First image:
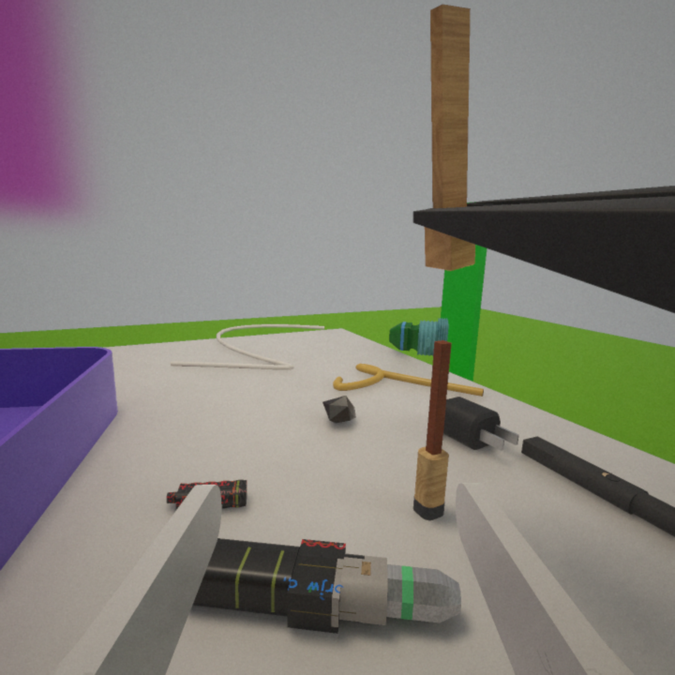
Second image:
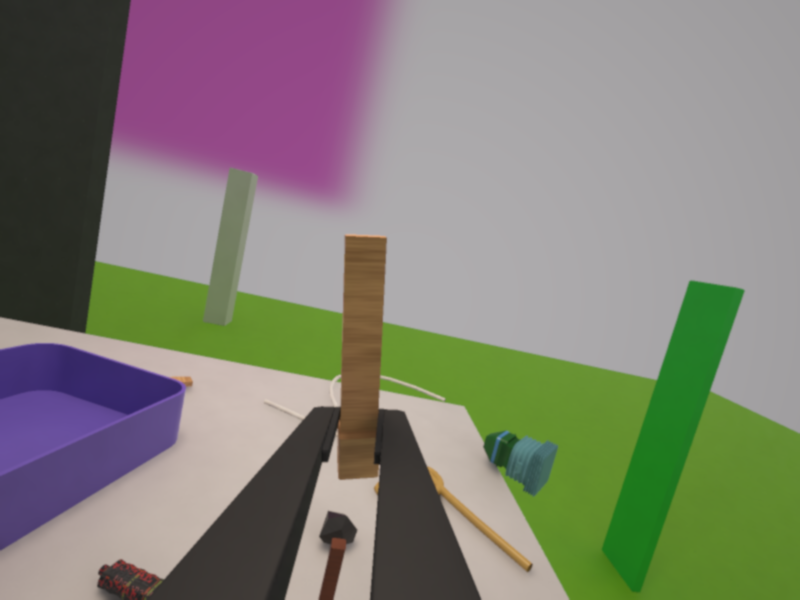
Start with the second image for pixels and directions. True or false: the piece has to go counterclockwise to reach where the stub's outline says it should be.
False.
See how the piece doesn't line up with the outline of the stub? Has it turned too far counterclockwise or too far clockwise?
counterclockwise
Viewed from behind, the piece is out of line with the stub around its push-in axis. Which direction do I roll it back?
Clockwise
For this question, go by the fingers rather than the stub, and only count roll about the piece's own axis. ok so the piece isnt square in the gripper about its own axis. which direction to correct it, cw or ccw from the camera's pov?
cw
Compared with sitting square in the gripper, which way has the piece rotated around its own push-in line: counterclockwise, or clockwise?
It has rotated counterclockwise, by 10 degrees.
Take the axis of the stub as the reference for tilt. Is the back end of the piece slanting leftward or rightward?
It slants leftward.
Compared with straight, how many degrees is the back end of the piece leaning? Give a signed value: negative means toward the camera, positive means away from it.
-5°
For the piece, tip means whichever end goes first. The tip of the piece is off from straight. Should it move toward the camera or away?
toward
